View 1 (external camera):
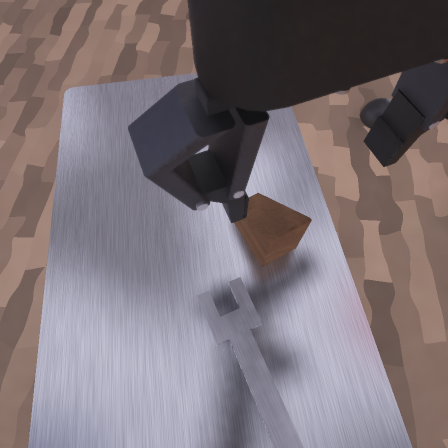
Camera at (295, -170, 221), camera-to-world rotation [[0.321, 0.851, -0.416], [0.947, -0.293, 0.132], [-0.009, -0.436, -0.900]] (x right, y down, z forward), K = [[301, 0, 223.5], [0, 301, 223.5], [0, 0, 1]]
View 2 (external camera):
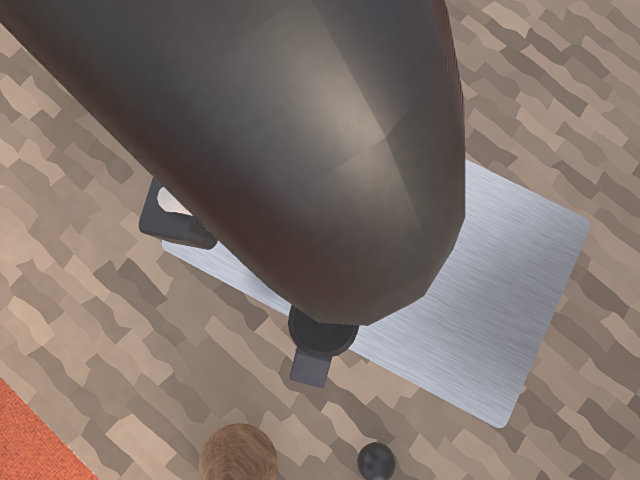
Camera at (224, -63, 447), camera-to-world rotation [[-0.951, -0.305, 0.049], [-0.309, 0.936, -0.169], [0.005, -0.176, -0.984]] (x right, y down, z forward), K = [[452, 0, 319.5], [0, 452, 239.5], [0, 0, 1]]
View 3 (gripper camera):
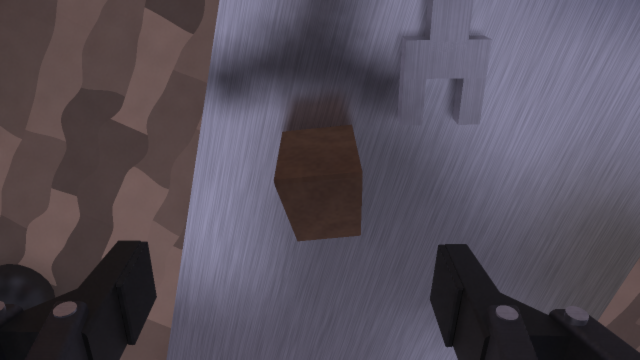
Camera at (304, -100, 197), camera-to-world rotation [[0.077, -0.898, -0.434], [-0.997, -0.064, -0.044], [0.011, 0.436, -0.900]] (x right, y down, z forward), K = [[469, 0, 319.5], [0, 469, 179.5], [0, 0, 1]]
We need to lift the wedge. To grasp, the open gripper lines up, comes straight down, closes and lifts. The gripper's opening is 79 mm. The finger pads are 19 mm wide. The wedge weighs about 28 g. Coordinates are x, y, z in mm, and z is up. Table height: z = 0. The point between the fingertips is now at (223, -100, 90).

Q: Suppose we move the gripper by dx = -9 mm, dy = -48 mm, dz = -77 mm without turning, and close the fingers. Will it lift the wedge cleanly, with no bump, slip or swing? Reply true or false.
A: false

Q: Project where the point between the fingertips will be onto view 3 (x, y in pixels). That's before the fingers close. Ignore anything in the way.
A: (408, 187)

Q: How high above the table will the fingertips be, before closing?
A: 13 mm

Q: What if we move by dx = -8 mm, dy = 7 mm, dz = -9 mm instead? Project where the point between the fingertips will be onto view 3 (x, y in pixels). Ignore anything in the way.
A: (269, 274)

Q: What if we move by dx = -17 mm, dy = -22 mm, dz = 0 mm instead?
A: (363, 321)

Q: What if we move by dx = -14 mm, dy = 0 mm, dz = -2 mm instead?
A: (291, 305)

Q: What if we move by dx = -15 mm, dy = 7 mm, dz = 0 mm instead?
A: (265, 311)
